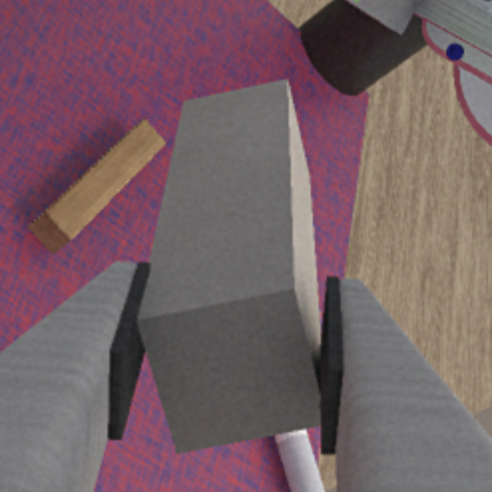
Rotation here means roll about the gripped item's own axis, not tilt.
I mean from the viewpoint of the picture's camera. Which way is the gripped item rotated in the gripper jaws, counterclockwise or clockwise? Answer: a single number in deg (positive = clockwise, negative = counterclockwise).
-16
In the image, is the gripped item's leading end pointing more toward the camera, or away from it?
away
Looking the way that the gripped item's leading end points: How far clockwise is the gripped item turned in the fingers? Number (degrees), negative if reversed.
-16
